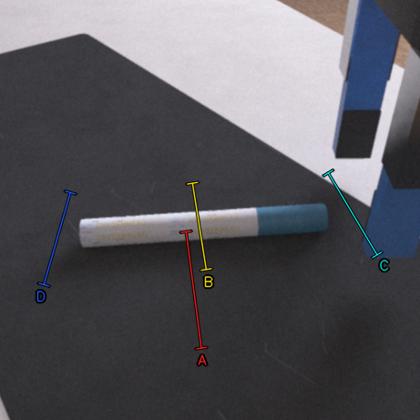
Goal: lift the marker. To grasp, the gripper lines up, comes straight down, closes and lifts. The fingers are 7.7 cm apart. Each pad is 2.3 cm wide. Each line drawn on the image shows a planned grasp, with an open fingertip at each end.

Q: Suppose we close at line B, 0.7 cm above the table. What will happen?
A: It's held firmly, and lifts cleanly.
